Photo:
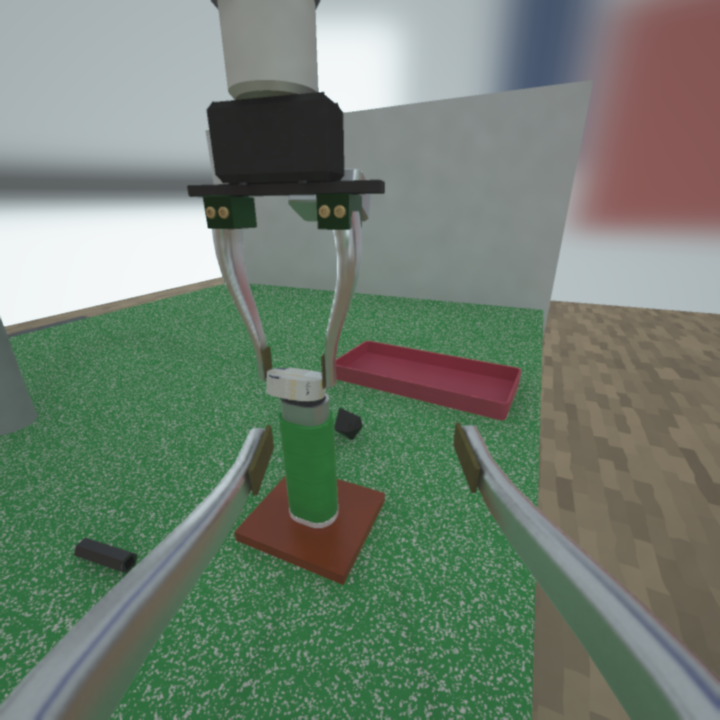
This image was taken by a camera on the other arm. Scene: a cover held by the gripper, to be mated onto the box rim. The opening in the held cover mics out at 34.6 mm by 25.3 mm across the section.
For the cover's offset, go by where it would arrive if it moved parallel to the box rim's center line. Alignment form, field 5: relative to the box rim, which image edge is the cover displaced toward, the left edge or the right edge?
Left edge
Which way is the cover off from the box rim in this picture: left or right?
left
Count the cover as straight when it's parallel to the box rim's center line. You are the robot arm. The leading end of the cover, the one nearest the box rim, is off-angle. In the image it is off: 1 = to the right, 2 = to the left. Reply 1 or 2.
2
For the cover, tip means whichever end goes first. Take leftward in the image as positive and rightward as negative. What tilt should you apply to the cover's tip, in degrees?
-8°
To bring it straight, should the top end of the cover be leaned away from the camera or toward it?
Lean it 11 degrees toward the camera.
